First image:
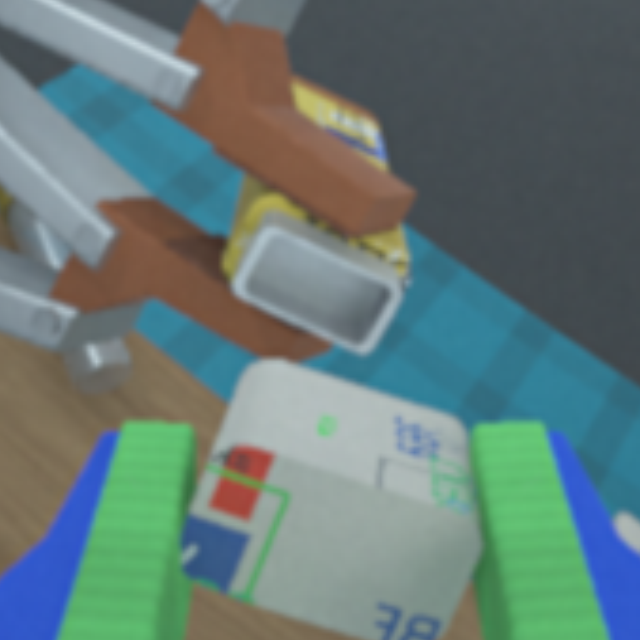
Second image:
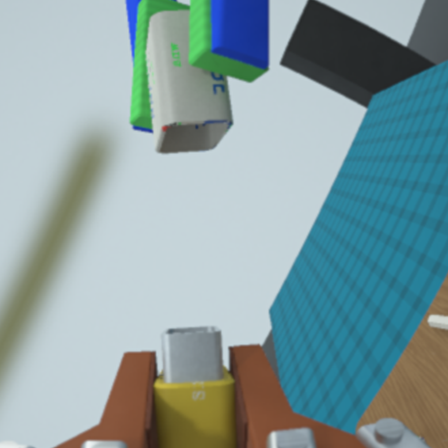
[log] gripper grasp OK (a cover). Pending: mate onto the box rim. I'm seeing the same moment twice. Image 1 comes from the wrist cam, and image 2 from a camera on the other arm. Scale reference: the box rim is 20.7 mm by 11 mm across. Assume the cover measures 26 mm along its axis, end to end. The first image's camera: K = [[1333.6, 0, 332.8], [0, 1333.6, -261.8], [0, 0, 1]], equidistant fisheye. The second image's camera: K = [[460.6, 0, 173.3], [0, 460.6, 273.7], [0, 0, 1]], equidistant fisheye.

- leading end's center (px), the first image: (340, 448)
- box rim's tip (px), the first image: (317, 291)
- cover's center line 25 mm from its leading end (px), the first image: (328, 547)
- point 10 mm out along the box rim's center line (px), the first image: (318, 315)
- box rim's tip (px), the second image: (191, 329)
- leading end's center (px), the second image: (191, 139)
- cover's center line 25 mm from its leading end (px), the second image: (179, 39)
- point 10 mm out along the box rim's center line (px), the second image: (188, 280)
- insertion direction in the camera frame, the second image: [0.06, 1.00, -0.07]
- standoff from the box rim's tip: 41 mm
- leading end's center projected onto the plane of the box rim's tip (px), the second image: (204, 327)
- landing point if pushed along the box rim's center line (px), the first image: (334, 320)
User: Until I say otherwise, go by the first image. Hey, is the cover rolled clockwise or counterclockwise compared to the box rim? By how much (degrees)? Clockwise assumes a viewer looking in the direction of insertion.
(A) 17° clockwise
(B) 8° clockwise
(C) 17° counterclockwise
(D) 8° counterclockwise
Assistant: D
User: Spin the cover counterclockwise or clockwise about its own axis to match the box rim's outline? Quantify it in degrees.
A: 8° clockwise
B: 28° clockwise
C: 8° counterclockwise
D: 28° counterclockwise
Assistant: A
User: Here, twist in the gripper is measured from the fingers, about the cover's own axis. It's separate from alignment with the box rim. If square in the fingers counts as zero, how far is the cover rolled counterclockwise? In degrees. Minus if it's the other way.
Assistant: -20
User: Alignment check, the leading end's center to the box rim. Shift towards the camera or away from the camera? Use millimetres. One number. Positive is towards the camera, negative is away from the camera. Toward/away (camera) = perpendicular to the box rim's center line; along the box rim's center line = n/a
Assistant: 4
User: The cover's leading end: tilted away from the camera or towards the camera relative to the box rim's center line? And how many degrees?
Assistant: away, 4°
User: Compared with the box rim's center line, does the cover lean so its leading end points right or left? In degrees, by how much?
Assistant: right, 3°
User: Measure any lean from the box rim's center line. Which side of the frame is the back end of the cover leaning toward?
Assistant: Left
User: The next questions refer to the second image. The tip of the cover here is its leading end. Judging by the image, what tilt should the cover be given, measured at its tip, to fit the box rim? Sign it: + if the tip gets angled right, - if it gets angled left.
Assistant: -2°
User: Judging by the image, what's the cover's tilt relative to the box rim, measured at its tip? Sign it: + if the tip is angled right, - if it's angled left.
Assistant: 2°
